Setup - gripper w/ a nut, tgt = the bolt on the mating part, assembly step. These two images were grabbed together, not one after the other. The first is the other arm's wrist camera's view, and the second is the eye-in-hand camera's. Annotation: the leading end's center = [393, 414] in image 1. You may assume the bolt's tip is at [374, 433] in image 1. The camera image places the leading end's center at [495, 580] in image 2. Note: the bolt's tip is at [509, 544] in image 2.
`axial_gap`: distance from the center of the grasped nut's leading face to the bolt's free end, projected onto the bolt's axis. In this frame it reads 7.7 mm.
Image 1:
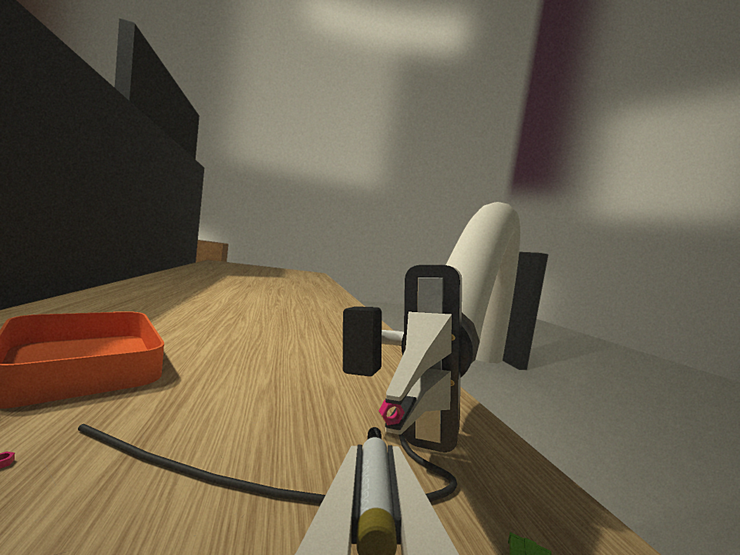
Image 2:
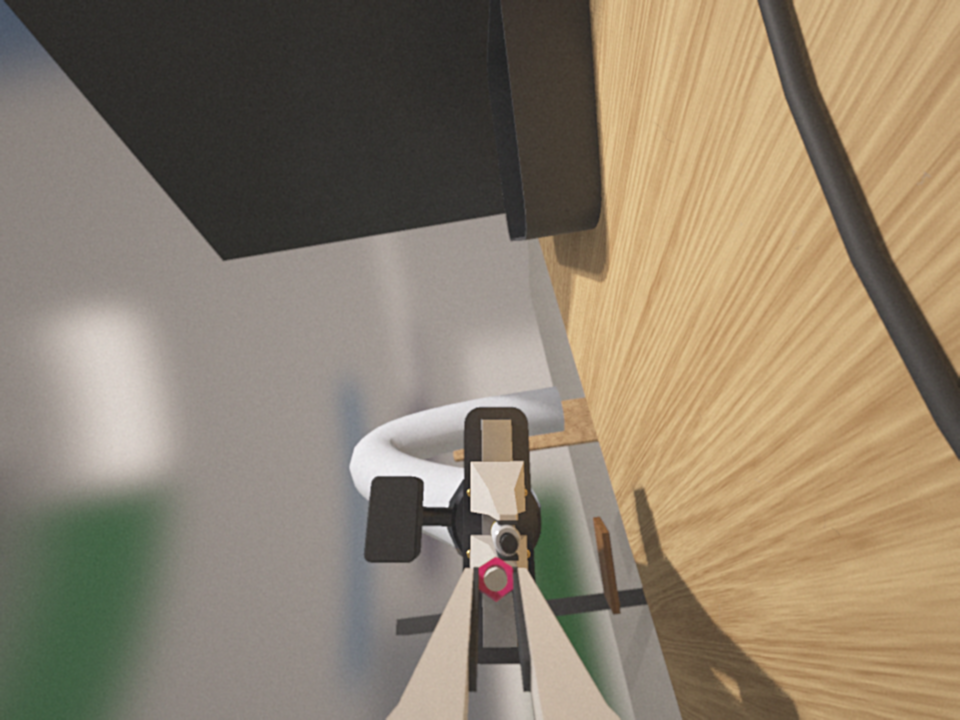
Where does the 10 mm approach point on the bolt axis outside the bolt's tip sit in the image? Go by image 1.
[374, 422]
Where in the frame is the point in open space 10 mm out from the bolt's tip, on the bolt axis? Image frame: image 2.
[511, 548]
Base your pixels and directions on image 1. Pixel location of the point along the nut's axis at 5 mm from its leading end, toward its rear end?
[389, 409]
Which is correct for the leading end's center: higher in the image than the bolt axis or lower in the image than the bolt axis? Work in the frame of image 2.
lower
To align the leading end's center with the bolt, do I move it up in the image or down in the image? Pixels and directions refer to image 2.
up
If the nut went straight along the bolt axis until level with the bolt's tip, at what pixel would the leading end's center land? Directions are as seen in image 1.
[395, 422]
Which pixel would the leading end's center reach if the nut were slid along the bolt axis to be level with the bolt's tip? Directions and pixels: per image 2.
[494, 575]
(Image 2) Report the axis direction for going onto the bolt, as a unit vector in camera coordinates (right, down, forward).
[0.01, 0.33, 0.94]
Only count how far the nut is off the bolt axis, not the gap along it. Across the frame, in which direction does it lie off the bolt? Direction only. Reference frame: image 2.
left
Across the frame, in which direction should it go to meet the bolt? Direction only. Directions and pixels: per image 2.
right
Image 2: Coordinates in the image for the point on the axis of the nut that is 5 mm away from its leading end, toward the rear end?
[495, 577]
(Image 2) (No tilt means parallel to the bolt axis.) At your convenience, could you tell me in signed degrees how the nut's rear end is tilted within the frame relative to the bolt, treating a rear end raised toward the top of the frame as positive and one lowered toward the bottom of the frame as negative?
+18°
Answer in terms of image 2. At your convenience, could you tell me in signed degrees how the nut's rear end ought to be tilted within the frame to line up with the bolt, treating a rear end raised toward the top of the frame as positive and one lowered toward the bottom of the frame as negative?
-18°
